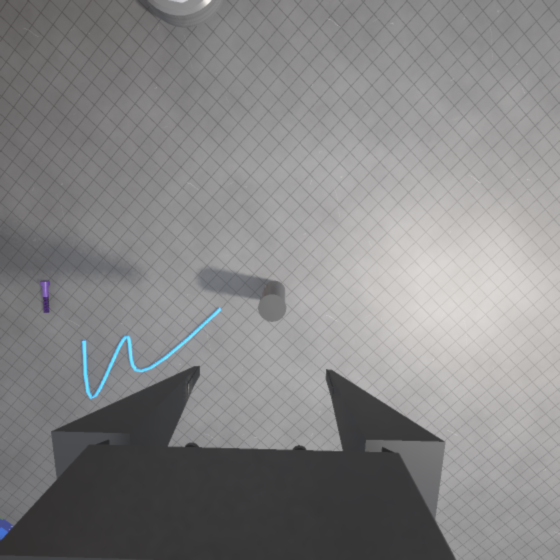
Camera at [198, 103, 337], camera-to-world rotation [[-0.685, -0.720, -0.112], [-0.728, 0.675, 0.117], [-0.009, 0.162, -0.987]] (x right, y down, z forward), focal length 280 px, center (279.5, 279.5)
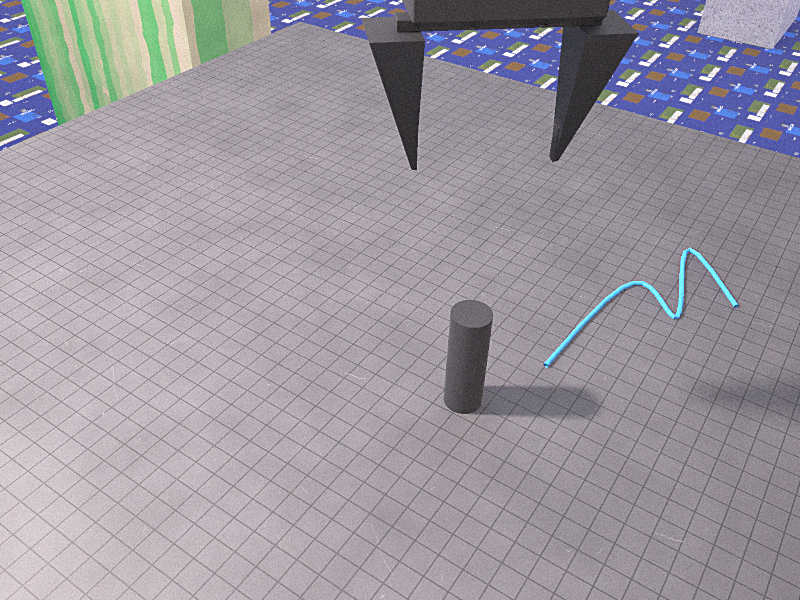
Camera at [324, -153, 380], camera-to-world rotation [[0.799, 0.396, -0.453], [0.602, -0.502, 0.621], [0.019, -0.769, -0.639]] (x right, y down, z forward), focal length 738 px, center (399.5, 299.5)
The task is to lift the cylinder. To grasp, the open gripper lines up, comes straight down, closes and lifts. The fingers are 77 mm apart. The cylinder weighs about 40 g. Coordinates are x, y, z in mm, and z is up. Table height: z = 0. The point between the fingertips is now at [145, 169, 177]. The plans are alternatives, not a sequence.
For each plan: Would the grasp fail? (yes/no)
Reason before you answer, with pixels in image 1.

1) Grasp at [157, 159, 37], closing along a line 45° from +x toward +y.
Open fingertips: [235, 296] and [306, 297]
Their height above the table: 37 mm
Way in: clear.
The fingers overlap it by 42 mm from their tips.
Width at the pads: 26 mm
Once gripped, the pads press on it head-on.
Weight: about 40 g
Center of mass: [273, 298], 1 mm horizontally from the middle of where it's gripped
The pads can hold that.
Answer: no

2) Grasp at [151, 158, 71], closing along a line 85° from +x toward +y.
Open fingertips: [243, 331] and [305, 284]
Their height above the table: 71 mm
Way in: clear.
The fingers overlap it by 8 mm from their tips.
Width at the pads: 26 mm
Once gripped, the pads press on it head-on.
Weight: about 40 g
Center of mass: [273, 298], 3 mm horizontally from the middle of where it's gripped
The pads can hold that.
Answer: no

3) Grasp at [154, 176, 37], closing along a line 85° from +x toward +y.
Open fingertips: [234, 329] and [288, 287]
Their height above the table: 37 mm
Way in: clear.
The fingers overlap it by 42 mm from their tips.
Width at the pads: 26 mm
Once gripped, the pads press on it head-on.
Weight: about 40 g
Center of mass: [273, 298], 1 mm horizontally from the middle of where it's gripped
The pads can hold that.
Answer: no

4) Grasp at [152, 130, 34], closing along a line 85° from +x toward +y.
Open fingertips: [265, 302] and [321, 260]
Their height above the table: 34 mm
Way in: a finger hits the cylinder at [264, 316].
Answer: yes

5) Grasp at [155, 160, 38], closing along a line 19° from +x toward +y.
Open fingertips: [240, 282] and [302, 314]
Their height above the table: 38 mm
Way in: clear.
The fingers overlap it by 41 mm from their tips.
Width at the pads: 26 mm
Once gripped, the pads press on it head-on.
Weight: about 40 g
Center of mass: [273, 298], 2 mm horizontally from the middle of where it's gripped
The pads can hold that.
Answer: no
